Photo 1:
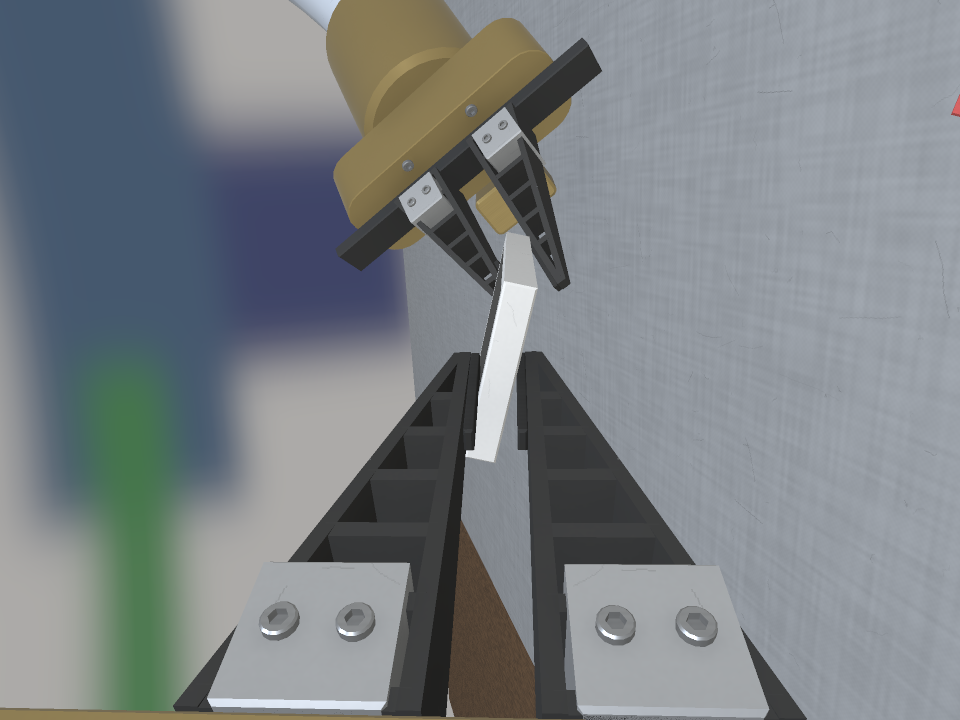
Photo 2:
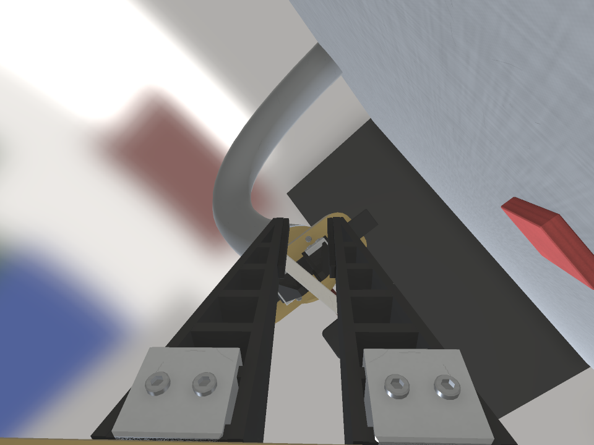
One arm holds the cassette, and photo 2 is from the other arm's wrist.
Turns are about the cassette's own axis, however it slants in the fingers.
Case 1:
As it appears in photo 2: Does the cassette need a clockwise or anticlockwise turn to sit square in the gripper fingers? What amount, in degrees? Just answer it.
clockwise, 13.2°
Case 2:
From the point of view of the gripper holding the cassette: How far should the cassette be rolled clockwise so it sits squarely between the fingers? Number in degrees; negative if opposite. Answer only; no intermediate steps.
-13.2
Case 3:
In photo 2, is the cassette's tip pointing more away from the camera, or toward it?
toward
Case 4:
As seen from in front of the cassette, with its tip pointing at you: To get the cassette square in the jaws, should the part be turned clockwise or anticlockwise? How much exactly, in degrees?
clockwise, 13.2°
